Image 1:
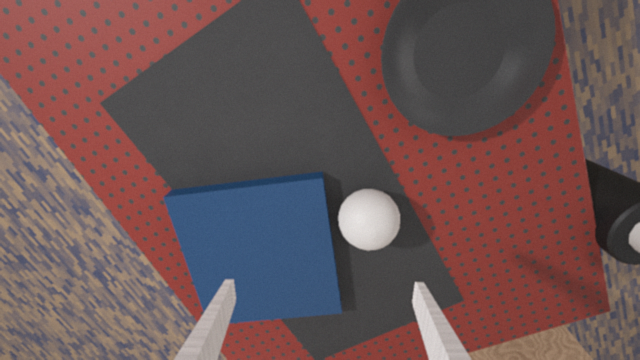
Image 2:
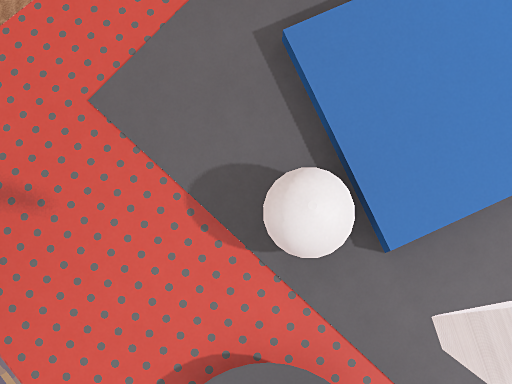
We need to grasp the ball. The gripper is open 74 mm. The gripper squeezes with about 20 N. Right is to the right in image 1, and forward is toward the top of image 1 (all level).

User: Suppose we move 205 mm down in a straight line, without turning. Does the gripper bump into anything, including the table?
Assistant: No
